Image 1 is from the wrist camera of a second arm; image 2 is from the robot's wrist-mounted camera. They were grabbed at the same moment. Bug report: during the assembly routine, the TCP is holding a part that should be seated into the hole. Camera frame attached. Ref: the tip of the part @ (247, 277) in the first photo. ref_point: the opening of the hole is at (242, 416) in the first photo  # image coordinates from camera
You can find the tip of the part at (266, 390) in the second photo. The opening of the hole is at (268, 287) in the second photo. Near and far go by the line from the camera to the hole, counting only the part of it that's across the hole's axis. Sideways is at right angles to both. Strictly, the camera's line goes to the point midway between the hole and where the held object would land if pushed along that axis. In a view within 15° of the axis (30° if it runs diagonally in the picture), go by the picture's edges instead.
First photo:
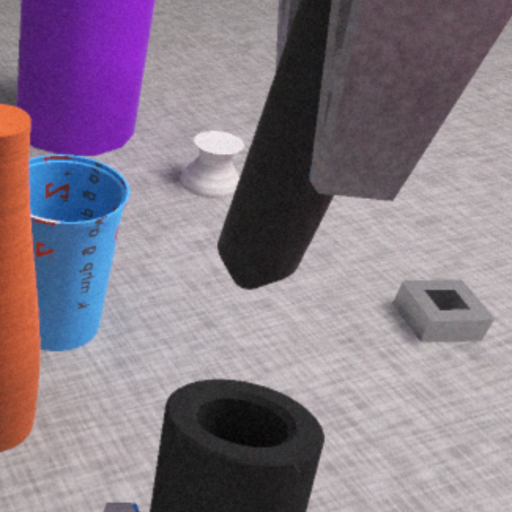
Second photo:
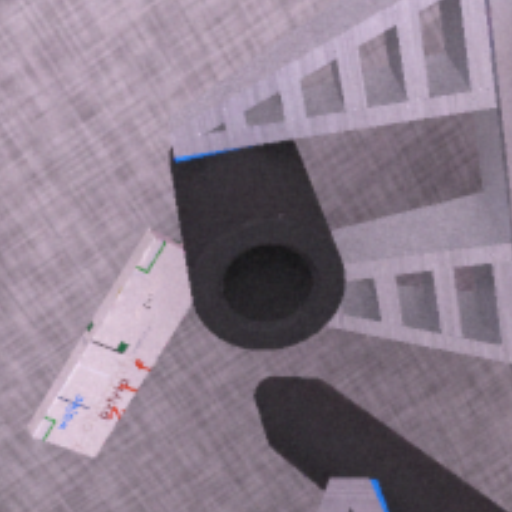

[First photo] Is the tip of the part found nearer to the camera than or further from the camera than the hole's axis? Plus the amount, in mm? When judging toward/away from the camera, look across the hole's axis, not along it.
Further, 3 mm

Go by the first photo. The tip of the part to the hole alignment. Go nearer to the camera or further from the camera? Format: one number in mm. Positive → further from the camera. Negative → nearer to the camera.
-3

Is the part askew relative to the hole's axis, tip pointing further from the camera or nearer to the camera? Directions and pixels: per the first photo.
Further

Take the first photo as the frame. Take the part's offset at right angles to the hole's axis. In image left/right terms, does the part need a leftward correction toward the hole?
No

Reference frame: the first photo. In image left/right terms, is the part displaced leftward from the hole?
Yes

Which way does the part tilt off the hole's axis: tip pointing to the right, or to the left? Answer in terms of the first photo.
Left

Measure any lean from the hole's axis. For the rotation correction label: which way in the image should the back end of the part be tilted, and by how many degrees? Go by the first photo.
Left, 7.5°
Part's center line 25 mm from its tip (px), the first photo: (303, 143)
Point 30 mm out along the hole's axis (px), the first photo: (282, 217)
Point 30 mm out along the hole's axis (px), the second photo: (306, 426)
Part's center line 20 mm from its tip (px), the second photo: (383, 479)
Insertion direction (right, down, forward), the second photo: [0.01, -0.43, 0.90]
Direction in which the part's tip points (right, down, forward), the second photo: [-0.51, -0.33, 0.79]
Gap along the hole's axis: 20 mm
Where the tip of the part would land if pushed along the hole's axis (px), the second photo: (245, 302)
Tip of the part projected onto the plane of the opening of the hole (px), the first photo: (223, 403)

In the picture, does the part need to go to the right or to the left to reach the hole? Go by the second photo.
It needs to go to the right.
